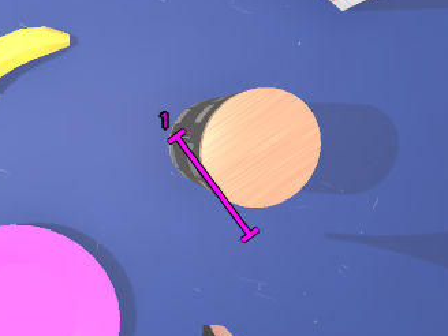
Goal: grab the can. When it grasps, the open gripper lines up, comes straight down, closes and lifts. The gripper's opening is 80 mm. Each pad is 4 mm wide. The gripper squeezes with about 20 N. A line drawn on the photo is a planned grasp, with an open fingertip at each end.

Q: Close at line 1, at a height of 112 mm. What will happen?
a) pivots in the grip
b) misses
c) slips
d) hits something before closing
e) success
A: b
